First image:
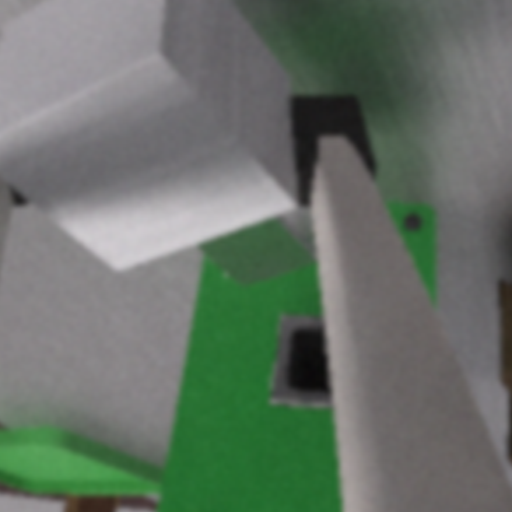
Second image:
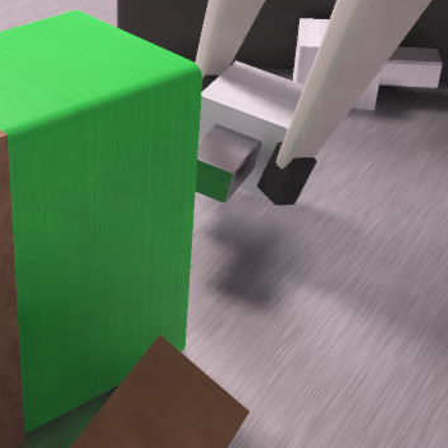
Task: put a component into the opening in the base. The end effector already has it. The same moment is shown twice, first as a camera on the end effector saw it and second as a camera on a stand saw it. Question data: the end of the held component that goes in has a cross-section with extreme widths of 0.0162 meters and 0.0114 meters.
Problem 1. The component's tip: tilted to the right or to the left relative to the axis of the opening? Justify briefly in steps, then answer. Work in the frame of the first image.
Tip at [279, 248]
50 mm back along its center line: [98, 64]
If it were straight, that would be at [243, 48]
The difference has a component of 152.8 px to the left
At about 7.69 px/mm, that's 152.8 / 7.69 = 19.9 mm
Its back end leans asin(19.9 / 50) = 23° that way, so its tip points to the right
Answer: Right
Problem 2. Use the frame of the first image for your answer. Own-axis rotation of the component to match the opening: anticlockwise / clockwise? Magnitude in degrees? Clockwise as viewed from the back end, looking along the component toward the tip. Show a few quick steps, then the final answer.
Across its tip, its midline runs from [241, 261] to [319, 235]
Matched to the opening, that would run from [242, 255] to [319, 241]
So it's rolled about 9° anticlockwise
Answer: Clockwise, 9 deg
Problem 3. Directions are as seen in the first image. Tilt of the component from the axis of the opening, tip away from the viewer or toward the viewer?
Toward
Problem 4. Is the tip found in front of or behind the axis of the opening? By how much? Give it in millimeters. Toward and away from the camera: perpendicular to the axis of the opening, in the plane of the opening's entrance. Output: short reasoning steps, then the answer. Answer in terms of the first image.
The first image: tip at [279, 248], opening at [335, 360]
The second image: tip at [205, 179], opening at [146, 204]
Let g be the gap along the axis, d the offset away from the first image's camera, and s the offset to the right in the first image
s ≈ -7.9 mm
In the first image it looks 19.9 mm out along the axis: 0.37 g + 0.93 d + 0.06 s = 19.9
In the second image it looks 19.0 mm out along the axis: 0.82 g - 0.44 d + 0.36 s = 19.0
Solving: g = 31.6 mm, d = 9.3 mm
Answer: Behind, 9.3 mm
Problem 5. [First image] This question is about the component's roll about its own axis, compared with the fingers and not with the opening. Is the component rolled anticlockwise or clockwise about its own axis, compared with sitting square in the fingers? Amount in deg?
Clockwise, 3 deg
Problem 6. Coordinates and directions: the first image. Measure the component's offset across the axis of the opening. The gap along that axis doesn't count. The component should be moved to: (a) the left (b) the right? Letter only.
b
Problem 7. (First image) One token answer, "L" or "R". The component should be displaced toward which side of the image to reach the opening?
R
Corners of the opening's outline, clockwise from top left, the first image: [293, 327], [382, 332], [378, 394], [286, 388]
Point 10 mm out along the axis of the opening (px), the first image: [334, 341]
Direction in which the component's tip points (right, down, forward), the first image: [0.55, 0.58, 0.60]
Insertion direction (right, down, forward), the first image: [0.17, 0.60, 0.78]
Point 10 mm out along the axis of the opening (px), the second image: [174, 192]
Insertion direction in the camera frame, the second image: [-0.82, 0.34, -0.46]
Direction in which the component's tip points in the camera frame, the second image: [-0.51, 0.47, -0.72]
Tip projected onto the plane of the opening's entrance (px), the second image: [123, 213]
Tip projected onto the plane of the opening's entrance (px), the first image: [292, 323]
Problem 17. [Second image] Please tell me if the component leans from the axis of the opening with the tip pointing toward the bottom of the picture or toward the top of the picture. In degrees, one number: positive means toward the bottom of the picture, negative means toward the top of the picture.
+14
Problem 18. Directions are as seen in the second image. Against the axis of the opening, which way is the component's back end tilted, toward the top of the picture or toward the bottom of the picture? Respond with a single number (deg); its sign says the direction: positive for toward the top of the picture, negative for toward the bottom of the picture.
+14
